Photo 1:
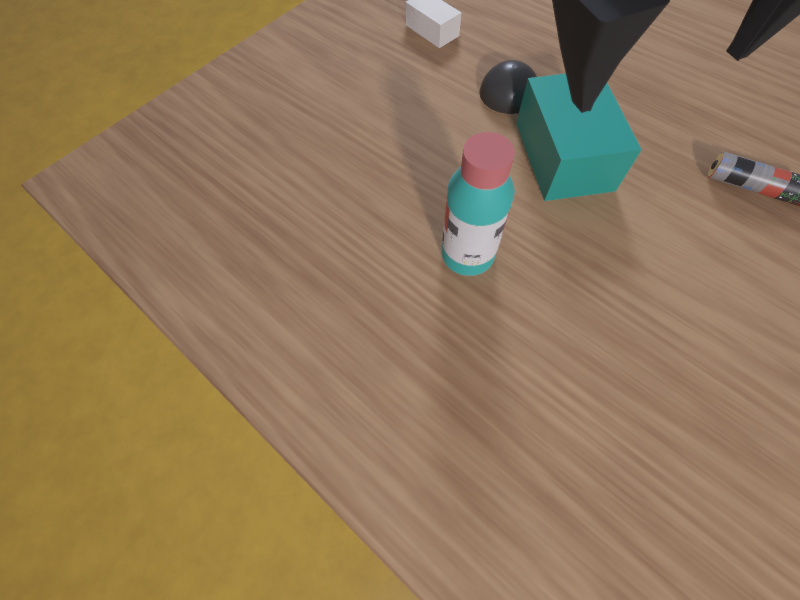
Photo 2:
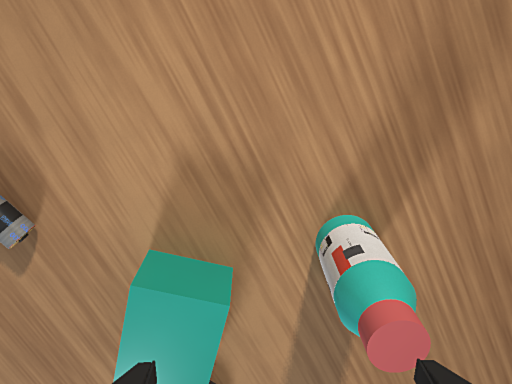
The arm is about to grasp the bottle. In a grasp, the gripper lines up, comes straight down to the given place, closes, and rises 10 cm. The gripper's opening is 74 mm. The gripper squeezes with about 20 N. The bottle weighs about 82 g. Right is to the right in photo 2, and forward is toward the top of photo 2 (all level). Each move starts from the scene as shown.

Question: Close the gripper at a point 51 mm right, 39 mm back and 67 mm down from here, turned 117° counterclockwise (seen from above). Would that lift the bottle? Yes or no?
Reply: Yes

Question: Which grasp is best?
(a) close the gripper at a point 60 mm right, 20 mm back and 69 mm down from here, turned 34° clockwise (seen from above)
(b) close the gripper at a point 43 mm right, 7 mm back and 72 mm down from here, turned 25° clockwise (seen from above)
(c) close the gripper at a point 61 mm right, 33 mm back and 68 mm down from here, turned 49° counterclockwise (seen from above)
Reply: (c)

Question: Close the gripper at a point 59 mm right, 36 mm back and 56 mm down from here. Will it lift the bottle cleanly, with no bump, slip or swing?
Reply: Yes.
